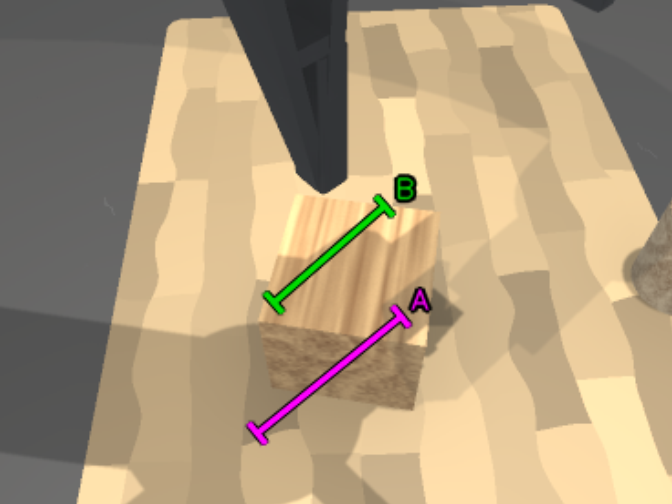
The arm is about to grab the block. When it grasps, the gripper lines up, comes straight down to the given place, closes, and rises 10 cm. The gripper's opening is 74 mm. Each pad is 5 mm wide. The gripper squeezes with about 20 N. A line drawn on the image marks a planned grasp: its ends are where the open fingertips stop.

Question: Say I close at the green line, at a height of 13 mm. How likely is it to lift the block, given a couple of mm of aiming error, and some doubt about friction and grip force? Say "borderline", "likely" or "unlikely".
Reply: unlikely
